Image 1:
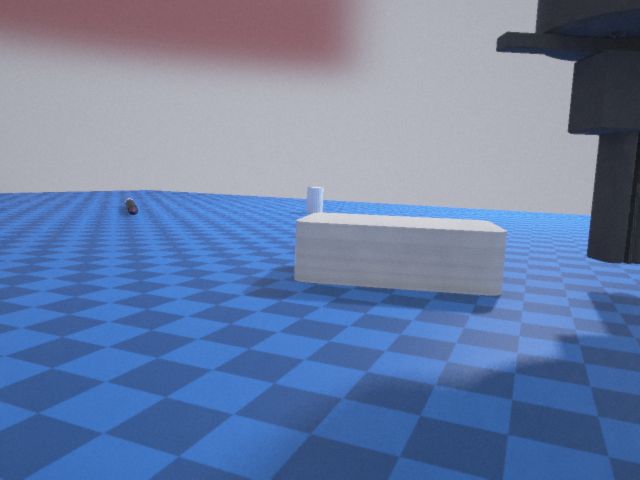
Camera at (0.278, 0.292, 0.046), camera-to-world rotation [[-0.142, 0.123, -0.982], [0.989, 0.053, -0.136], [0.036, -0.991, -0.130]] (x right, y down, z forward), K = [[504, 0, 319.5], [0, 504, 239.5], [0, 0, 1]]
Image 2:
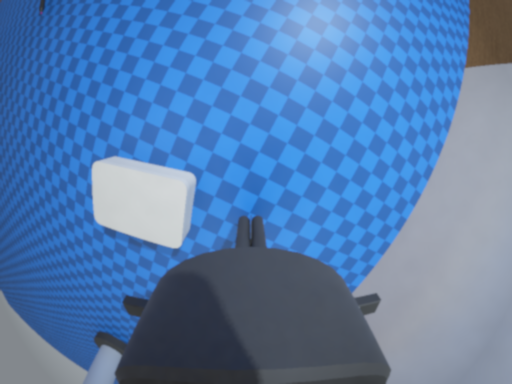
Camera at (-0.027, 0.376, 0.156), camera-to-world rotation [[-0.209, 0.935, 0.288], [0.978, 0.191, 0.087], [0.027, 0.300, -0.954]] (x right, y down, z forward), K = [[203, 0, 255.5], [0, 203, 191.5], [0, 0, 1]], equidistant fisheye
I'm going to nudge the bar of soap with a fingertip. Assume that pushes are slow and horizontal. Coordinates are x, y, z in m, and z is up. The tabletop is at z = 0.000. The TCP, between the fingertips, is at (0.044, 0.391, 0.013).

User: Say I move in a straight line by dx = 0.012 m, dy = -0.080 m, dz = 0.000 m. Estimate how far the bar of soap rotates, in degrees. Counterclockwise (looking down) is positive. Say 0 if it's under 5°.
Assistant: -13
